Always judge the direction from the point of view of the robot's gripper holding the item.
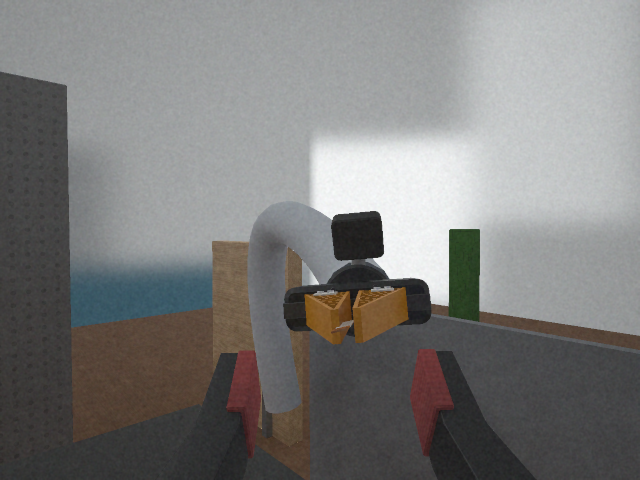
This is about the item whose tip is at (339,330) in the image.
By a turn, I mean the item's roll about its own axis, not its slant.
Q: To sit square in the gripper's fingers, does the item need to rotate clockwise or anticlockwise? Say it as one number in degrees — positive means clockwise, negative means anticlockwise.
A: -10
